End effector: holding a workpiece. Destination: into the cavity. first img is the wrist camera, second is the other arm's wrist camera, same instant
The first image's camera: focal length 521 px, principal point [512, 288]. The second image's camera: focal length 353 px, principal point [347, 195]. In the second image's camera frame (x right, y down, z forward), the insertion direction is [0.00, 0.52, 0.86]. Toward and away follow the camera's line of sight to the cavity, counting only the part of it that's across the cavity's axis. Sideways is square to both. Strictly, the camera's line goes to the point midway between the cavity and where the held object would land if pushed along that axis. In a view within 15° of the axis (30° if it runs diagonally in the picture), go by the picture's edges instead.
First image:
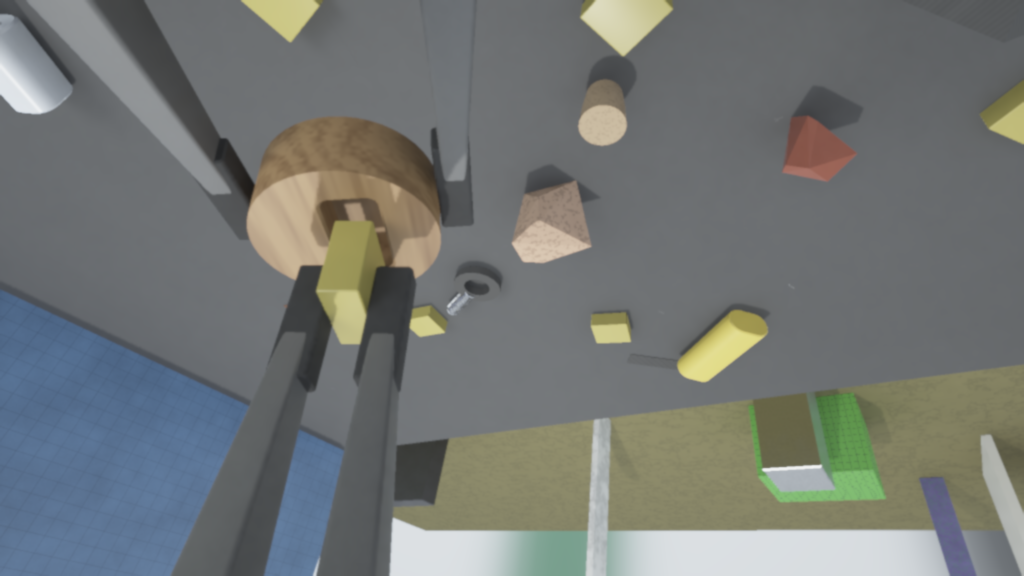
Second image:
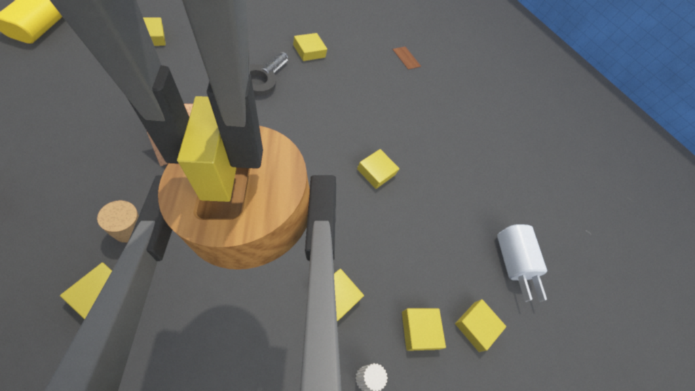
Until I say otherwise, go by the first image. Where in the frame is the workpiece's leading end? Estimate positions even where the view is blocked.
[363, 251]
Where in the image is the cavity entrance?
[359, 238]
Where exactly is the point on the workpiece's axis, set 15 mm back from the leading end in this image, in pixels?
[354, 292]
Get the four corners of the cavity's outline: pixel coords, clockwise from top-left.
[316, 202], [376, 199], [394, 268], [344, 271]
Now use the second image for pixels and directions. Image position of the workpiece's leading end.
[221, 170]
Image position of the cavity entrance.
[224, 180]
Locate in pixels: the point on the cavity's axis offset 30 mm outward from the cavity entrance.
[193, 122]
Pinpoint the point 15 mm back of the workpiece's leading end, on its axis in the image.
[211, 145]
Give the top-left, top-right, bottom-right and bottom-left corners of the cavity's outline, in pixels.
[211, 147], [251, 147], [239, 217], [193, 217]
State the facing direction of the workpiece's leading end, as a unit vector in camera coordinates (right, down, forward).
[-0.09, 0.48, 0.87]
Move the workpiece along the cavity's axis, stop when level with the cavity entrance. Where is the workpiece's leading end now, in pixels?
[223, 174]
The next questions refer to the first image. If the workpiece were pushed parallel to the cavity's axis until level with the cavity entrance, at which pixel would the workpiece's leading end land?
[364, 244]
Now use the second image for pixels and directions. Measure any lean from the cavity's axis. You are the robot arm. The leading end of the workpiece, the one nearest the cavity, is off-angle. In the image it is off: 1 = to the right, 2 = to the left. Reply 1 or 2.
2
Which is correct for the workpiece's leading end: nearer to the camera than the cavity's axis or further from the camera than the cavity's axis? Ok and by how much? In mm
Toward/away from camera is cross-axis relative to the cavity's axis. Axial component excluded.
2.7 mm further
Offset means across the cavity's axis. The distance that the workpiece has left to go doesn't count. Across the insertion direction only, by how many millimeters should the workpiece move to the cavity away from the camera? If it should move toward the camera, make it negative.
-2.7 mm
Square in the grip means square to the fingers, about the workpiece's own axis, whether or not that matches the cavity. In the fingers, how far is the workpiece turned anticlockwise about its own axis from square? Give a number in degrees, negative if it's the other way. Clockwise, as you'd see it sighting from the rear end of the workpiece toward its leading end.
0.0
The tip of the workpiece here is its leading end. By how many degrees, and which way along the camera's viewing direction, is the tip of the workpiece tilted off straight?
4.7° away from the camera
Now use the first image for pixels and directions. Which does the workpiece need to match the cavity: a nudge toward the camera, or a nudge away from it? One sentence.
It needs a nudge toward the camera.
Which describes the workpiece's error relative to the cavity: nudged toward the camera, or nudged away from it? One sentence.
It's nudged away from the camera.
